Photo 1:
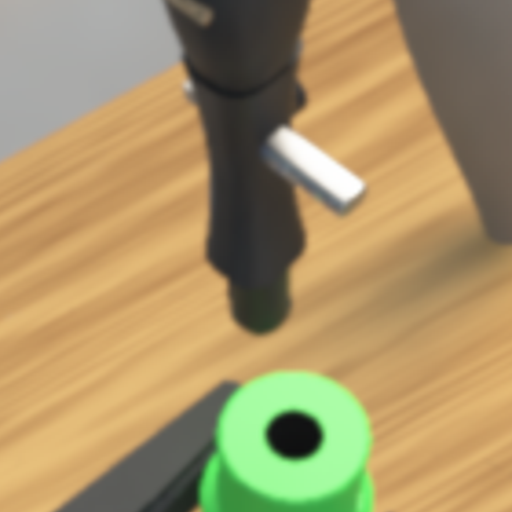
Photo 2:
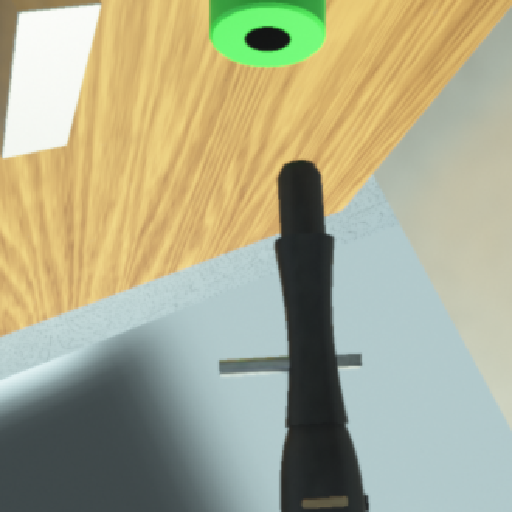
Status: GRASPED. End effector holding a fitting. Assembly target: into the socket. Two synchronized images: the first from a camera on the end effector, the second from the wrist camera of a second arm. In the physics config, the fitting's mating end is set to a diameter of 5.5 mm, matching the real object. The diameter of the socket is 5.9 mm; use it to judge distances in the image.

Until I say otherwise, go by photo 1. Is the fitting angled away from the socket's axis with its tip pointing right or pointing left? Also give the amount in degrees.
right, 4.7 degrees
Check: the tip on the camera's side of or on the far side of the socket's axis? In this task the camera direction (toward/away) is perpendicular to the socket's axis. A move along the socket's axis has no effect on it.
far side
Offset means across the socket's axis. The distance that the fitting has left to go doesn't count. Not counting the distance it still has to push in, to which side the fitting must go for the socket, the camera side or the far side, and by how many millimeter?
To the camera side, 1 mm.
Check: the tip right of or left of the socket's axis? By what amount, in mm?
left, 4 mm
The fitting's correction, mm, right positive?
4 mm
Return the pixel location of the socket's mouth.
[294, 435]
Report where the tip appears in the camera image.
[261, 316]
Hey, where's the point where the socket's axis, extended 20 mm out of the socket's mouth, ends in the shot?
[308, 313]
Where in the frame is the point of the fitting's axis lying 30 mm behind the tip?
[243, 68]
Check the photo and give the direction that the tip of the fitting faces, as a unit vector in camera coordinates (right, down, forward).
[0.06, 0.39, 0.92]
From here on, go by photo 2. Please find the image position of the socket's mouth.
[267, 39]
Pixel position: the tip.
[298, 166]
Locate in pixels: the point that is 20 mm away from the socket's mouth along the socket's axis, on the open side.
[267, 191]
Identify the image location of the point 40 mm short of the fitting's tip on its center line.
[321, 497]
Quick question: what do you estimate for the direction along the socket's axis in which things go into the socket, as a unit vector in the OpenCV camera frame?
[0.00, -1.00, 0.10]
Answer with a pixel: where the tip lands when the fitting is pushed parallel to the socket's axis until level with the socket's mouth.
[297, 31]
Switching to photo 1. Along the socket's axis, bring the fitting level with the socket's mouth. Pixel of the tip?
[253, 422]
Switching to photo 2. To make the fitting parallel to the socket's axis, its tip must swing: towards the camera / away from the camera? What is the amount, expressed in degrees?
towards, 3.2 degrees
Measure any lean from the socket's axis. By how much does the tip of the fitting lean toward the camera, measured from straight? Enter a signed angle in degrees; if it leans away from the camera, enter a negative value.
-3.2°
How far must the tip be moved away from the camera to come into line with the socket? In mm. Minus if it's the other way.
2
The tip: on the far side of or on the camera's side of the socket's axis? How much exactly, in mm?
camera's side, 2 mm
